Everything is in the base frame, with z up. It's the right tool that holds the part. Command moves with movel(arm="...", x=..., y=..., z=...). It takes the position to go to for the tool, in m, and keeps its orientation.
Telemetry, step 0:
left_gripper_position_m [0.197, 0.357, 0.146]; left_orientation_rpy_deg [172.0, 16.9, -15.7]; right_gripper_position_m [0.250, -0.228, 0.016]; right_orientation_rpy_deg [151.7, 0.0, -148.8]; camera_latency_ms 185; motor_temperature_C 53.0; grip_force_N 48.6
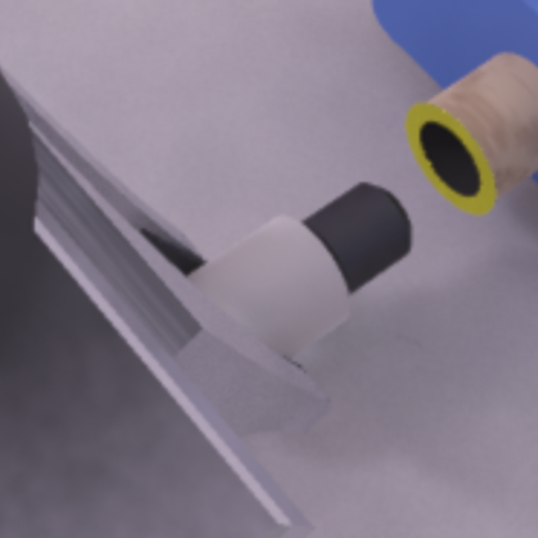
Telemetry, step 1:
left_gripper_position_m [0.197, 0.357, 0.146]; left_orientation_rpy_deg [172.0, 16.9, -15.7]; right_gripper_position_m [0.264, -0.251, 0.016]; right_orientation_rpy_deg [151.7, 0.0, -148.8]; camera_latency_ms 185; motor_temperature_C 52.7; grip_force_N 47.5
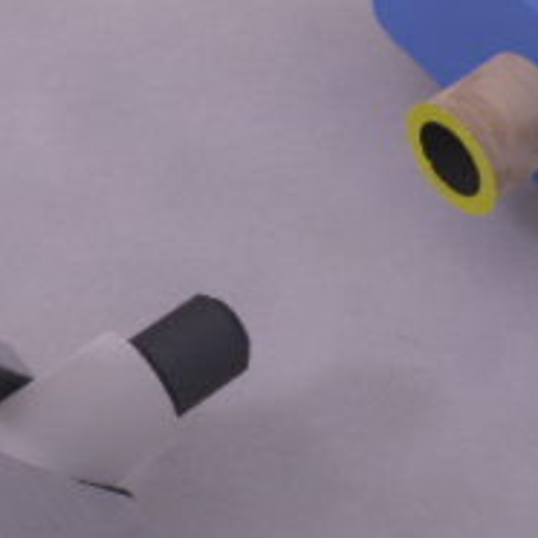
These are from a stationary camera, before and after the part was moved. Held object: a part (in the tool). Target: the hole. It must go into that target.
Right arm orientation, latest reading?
[151.7, 0.0, -148.8]
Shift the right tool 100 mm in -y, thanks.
movel(arm="right", x=0.264, y=-0.351, z=0.016)
